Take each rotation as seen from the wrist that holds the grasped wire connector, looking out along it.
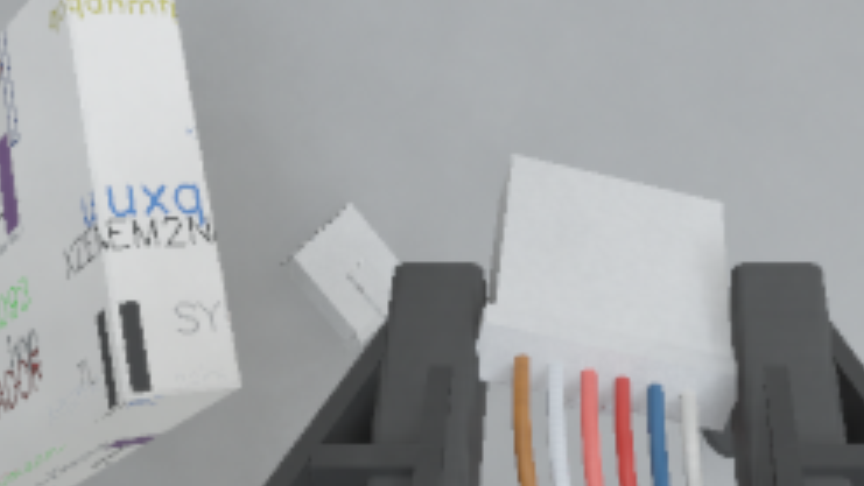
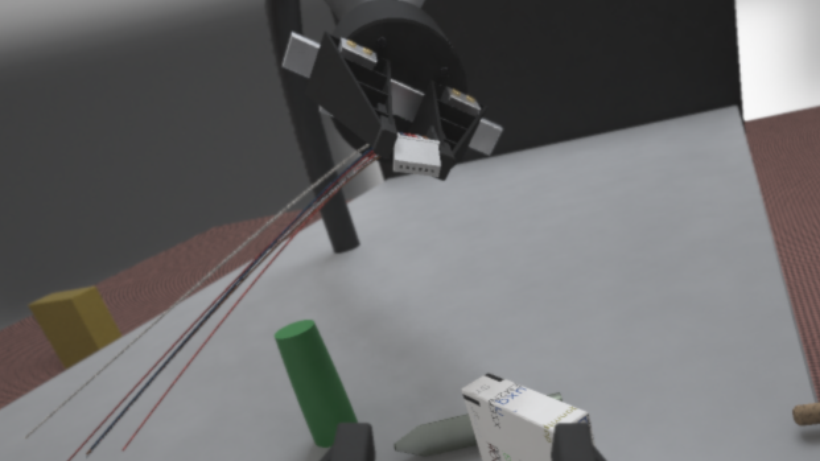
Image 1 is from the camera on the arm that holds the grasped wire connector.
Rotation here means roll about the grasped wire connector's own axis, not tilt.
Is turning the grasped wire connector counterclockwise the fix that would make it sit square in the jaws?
yes
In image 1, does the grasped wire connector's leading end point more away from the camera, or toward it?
away
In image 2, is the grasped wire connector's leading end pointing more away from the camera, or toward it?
toward
